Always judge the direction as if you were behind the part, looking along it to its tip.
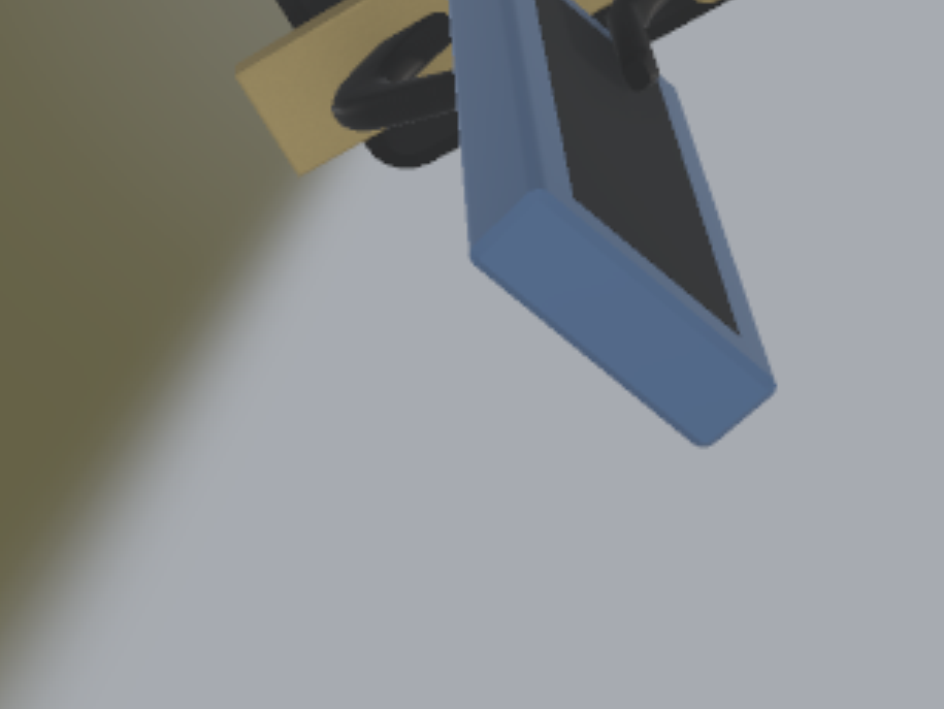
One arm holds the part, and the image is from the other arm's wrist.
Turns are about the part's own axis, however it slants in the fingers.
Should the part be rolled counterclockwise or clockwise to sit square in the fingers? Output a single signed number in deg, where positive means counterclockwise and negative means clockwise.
18.2
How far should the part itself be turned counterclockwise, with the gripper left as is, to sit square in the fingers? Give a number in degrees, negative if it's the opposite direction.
18.2
